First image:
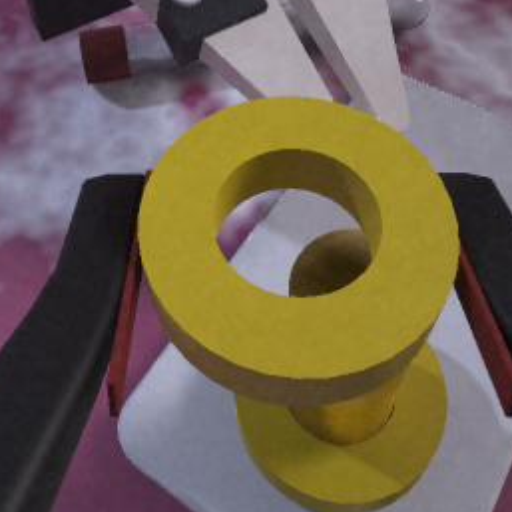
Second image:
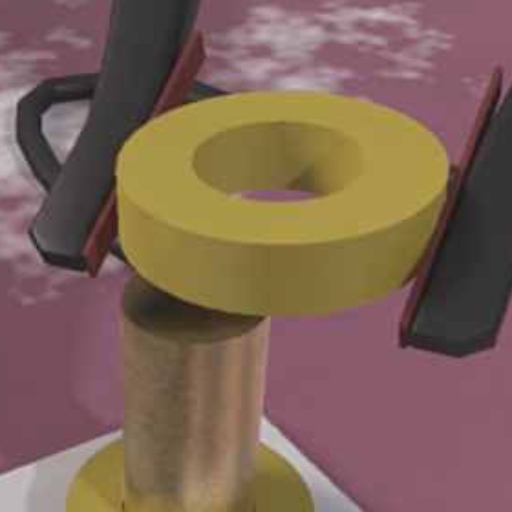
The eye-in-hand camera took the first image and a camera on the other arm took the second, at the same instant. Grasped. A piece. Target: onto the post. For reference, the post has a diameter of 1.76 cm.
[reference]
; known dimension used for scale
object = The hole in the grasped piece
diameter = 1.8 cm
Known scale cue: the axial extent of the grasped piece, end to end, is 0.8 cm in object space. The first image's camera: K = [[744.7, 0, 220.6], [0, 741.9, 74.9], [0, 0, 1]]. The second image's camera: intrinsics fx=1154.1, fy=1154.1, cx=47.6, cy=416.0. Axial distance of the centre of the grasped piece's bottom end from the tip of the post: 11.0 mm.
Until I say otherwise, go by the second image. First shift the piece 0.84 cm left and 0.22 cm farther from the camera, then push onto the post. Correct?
Yes. It's already straight, so go ahead.
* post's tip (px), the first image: (358, 290)
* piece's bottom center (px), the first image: (292, 255)
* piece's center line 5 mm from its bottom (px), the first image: (294, 233)
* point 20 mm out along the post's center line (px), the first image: (375, 205)
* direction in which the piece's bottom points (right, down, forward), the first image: [0.01, 0.66, 0.75]
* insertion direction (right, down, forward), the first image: [0.05, 0.66, 0.75]
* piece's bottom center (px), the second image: (275, 229)
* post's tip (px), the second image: (195, 298)
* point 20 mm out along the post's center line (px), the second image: (200, 142)
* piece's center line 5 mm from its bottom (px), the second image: (277, 188)
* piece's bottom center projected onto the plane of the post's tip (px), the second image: (268, 312)
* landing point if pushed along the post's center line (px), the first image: (289, 297)
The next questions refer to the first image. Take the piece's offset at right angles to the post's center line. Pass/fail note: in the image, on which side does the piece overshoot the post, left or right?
Left
